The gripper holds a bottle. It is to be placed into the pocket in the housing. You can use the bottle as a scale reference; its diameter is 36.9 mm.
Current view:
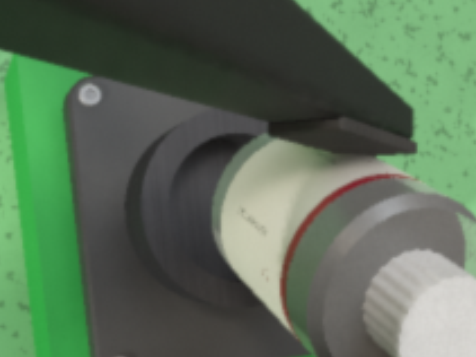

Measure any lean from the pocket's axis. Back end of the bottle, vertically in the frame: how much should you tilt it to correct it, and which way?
21°, up
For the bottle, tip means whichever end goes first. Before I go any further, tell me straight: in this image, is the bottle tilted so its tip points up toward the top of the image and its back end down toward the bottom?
Yes
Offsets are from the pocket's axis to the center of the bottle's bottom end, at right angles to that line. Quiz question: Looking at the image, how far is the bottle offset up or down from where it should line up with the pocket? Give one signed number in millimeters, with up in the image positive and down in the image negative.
-1.5 mm
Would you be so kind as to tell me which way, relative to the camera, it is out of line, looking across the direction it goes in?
Toward the camera
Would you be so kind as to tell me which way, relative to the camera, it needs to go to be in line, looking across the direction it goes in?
Away from the camera
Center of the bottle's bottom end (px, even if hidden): [289, 206]
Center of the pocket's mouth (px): [242, 207]
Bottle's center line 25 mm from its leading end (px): [338, 244]
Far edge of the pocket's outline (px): [309, 196]
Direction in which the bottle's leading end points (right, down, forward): [-0.47, -0.37, 0.80]
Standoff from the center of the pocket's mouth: 34.3 mm
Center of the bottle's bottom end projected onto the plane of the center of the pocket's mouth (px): [239, 214]
